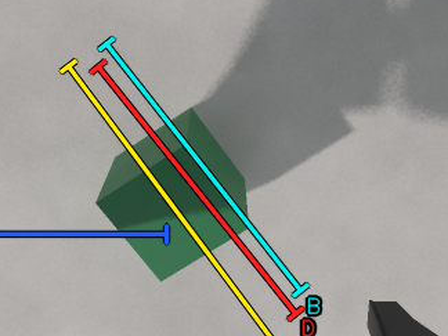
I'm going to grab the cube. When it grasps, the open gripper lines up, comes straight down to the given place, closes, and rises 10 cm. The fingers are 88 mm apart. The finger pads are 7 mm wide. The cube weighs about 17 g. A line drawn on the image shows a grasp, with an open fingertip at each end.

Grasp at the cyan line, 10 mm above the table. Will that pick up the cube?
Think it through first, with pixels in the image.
Open fingertips: (106, 44) and (300, 290)
Way in: clear.
The fingers overlap it by 16 mm from their tips.
Width at the pads: 26 mm
Once gripped, the pads press on it head-on.
Weight: about 17 g
Center of mass: (176, 190), 9 mm horizontally from the middle of where it's gripped
The pads can hold that.
Answer: Yes.
